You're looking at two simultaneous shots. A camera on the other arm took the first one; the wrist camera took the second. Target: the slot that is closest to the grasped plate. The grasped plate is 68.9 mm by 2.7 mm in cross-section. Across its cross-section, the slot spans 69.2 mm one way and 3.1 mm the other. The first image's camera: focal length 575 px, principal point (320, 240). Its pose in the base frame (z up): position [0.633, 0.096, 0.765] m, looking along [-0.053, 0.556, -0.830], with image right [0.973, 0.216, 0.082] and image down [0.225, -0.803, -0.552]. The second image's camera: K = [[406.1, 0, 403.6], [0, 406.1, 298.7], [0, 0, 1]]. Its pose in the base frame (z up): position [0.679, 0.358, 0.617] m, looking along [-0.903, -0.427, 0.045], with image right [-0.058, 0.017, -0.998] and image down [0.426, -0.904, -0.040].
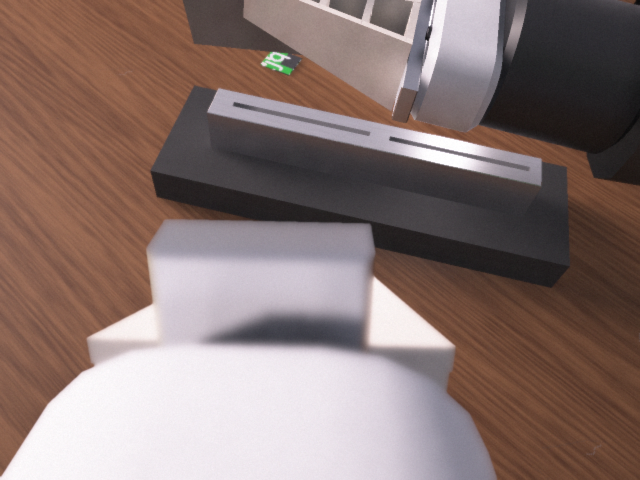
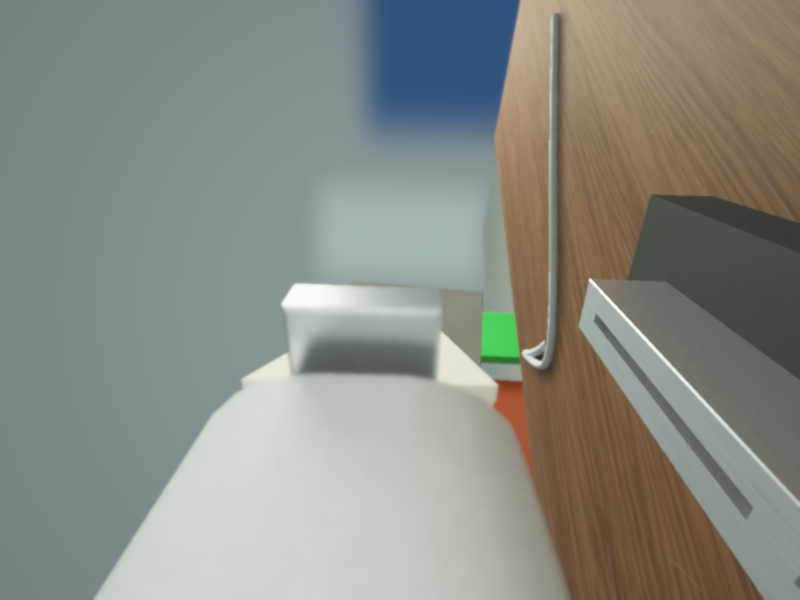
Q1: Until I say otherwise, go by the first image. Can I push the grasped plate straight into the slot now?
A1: No. Tilt the grasped plate's rear end 7° right, pivoting on its leading end. Shift the grasped plate 16.0 mm right and 2.5 mm to the near side. Then push it straight in.
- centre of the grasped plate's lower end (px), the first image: (269, 49)
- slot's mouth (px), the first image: (301, 118)
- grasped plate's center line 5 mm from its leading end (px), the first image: (267, 40)
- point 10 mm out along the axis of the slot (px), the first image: (302, 103)
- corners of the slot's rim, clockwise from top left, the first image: (234, 101), (370, 131), (369, 136), (232, 106)
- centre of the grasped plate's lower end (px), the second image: (481, 345)
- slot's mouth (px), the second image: (647, 384)
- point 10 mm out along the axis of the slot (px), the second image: (605, 381)
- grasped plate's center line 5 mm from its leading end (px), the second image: (463, 343)
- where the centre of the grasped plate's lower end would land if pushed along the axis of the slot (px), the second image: (618, 351)
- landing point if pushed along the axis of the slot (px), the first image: (268, 113)
